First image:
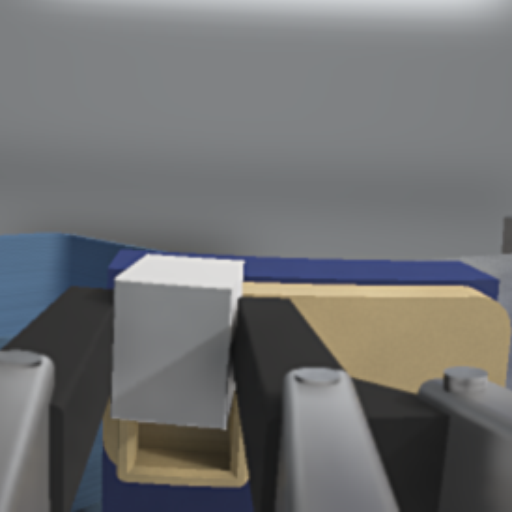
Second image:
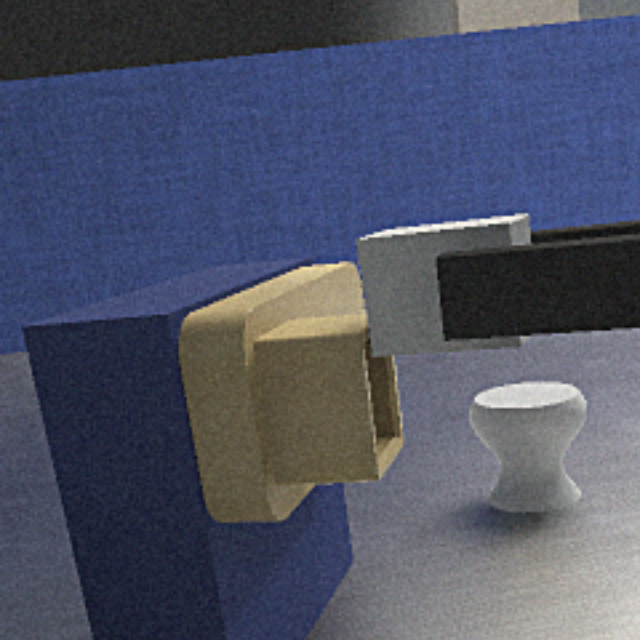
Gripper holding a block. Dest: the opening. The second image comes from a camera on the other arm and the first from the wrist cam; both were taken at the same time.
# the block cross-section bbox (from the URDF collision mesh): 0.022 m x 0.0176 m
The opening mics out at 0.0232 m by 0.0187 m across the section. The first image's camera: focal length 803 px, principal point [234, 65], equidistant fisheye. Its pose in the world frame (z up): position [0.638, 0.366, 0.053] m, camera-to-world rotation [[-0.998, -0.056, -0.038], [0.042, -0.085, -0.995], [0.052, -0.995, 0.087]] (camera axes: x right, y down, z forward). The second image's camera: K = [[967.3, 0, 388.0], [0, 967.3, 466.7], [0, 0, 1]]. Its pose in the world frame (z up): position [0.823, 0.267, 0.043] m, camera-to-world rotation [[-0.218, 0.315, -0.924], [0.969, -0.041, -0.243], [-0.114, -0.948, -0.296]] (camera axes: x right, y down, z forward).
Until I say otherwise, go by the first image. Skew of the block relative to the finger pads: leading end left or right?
Right
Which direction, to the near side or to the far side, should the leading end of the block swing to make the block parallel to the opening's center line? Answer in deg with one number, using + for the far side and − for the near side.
-1
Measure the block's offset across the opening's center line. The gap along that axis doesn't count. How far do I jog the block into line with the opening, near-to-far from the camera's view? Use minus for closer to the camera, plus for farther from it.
+20.3 mm
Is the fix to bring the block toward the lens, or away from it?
Away from the lens, 20.3 mm.
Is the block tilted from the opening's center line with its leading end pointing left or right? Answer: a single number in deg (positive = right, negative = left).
6
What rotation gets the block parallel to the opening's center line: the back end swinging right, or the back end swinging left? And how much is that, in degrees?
6 degrees right
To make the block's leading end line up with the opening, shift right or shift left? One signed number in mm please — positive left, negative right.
0.6
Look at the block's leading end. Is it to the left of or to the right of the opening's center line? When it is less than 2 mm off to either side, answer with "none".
none
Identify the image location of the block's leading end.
[192, 316]
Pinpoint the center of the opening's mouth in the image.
[184, 416]
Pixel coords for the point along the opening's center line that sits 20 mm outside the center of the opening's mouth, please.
[182, 457]
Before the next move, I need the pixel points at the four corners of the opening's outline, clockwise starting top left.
[136, 356], [237, 361], [230, 473], [133, 468]
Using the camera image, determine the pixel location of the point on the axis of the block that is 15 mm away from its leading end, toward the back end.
[181, 334]
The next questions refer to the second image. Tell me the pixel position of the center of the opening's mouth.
[384, 393]
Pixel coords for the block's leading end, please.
[379, 291]
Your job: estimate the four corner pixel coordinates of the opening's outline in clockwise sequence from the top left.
[366, 346], [387, 328], [400, 435], [380, 463]
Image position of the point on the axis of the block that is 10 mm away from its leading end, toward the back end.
[427, 287]
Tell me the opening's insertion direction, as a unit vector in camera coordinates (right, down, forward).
[-0.97, 0.04, 0.24]
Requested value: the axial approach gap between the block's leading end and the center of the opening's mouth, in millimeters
1.2
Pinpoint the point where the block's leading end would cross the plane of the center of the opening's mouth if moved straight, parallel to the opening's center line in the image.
[372, 292]
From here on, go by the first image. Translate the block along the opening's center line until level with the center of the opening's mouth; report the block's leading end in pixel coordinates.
[192, 315]
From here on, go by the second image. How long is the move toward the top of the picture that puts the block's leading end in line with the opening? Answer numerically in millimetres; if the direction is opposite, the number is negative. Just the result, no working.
-20.1
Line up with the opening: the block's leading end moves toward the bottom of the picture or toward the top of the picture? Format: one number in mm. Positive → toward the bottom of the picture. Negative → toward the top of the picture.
20.1
